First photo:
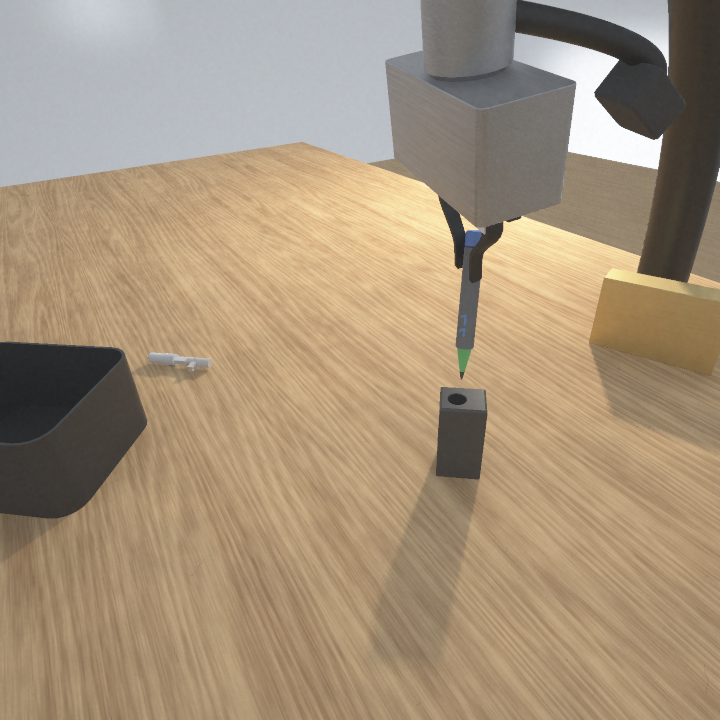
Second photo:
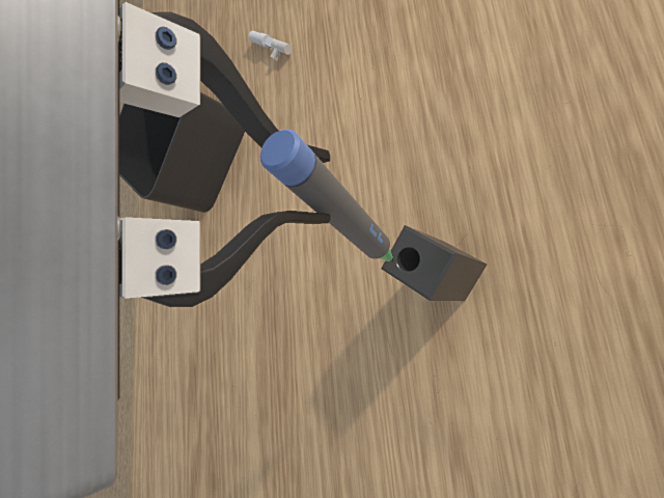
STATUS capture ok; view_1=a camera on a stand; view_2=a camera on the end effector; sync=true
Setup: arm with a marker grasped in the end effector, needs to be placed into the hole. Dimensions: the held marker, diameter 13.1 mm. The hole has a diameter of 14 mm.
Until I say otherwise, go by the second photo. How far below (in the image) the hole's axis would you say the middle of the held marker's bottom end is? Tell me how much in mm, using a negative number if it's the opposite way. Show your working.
Leading end at [392, 261], hole at [407, 259]
Gap along the axis ≈ 20.5 mm
Pushed straight in, it lands at [408, 264]
Its miss has a component of 5.0 px down in the image
Scale that way ≈ 1.74 px/mm
Offset = 5.0 / 1.74 = 2.9 mm
So: +2.9

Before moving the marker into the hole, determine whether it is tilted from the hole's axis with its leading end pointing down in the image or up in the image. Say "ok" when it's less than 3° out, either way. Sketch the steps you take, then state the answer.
Leading end at [392, 261]
50 mm back along its center line: [356, 226]
If it were straight, that would be at [338, 250]
The difference has a component of 27.4 px up in the image
At about 2.42 px/mm, that's 27.4 / 2.42 = 11.3 mm
Its back end leans asin(11.3 / 50) = 13° that way, so its leading end points down in the image
So: down

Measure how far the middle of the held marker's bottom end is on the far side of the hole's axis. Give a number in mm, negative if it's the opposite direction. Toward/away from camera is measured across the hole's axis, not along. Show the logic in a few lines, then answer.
The second photo: leading end at [392, 261], hole at [407, 259]
The first photo: leading end at [461, 379], hole at [457, 398]
Let g be the gap along the axis, d the offset away from the second photo's camera, and s the offset downward in the second photo
s ≈ 2.9 mm
In the second photo it looks 7.4 mm out along the axis: 0.41 g + 0.91 d - 0.02 s = 7.4
In the first photo it looks 15.0 mm out along the axis: 0.8 g - 0.21 d - 0.57 s = 15.0
Solving: g = 20.5 mm, d = -1.1 mm
So: -1.1

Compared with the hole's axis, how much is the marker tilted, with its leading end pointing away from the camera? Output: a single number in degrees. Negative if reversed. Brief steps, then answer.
Leading end at [392, 261]
50 mm back along its center line: [356, 226]
If it were straight, that would be at [338, 250]
The difference has a component of 10.1 px toward the camera
At about 2.0 px/mm, that's 10.1 / 2.0 = 5.0 mm
Its back end leans asin(5.0 / 50) = 6° that way, so its leading end points away from the camera
So: +6
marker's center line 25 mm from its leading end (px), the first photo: [464, 347]
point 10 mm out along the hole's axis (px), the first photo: [457, 388]
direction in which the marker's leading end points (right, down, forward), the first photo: [-0.03, 0.94, 0.33]
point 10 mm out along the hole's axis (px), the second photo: [400, 257]
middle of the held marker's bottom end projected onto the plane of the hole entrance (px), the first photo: [459, 401]

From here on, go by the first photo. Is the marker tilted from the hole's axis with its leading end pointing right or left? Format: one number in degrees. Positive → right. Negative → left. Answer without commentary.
-1

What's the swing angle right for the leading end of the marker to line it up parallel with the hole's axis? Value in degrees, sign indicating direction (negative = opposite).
+1
